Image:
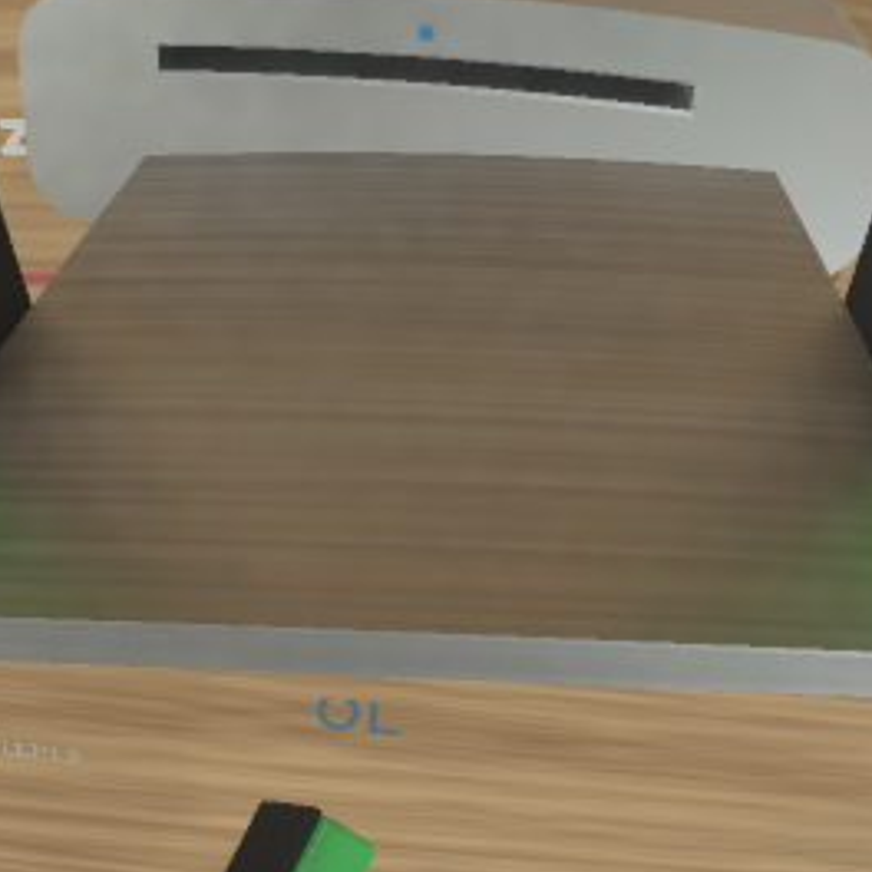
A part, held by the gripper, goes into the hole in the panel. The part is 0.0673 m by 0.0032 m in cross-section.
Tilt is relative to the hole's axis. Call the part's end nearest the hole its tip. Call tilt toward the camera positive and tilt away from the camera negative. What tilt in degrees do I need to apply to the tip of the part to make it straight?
+5°
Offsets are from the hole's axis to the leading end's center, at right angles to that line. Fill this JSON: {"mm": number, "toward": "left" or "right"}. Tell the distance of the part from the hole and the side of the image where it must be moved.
{"mm": 5.3, "toward": "left"}
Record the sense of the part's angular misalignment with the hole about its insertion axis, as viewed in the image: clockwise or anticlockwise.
anticlockwise
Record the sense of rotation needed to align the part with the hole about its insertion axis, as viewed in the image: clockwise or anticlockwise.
clockwise
